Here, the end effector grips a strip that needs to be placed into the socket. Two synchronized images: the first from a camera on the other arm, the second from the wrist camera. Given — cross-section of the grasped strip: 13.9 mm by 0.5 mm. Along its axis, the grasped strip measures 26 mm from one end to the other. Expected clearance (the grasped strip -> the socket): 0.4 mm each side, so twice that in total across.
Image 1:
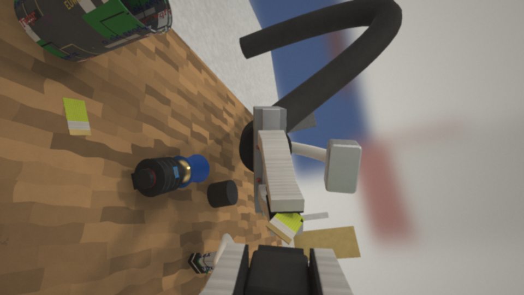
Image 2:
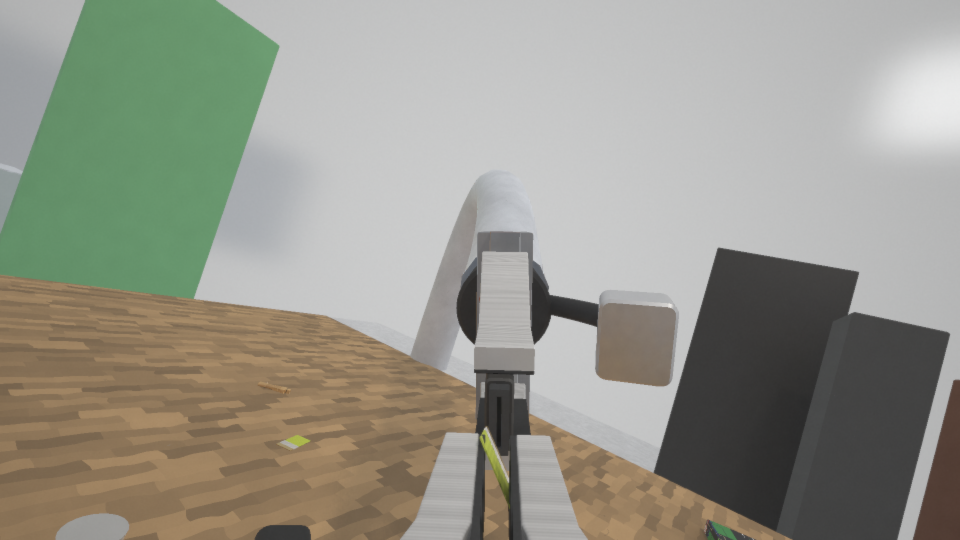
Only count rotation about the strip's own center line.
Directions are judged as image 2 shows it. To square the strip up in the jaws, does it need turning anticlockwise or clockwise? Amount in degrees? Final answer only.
26° clockwise
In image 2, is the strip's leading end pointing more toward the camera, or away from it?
Away
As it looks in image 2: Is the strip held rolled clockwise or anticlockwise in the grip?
Anticlockwise
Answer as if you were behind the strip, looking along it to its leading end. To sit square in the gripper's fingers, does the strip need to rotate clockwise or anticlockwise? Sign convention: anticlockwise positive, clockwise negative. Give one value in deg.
-26
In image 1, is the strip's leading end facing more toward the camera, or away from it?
Toward
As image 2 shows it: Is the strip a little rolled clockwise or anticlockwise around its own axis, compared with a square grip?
Anticlockwise
